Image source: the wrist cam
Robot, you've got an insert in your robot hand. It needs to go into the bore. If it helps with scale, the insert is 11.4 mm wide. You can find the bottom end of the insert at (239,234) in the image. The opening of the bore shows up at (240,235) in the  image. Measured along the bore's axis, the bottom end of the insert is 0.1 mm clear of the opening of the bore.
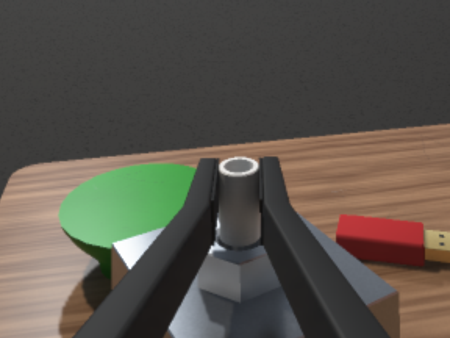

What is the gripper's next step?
It's lined up and straight, so slide it straight in.
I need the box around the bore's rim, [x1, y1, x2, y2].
[217, 222, 263, 248]
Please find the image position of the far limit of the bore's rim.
(240,222)
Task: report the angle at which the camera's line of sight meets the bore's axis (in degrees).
61°
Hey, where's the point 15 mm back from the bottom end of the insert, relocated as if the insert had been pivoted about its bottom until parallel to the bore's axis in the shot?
(239,180)
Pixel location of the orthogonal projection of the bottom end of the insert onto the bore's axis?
(240,234)
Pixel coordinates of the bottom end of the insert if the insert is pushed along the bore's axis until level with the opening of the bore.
(239,235)
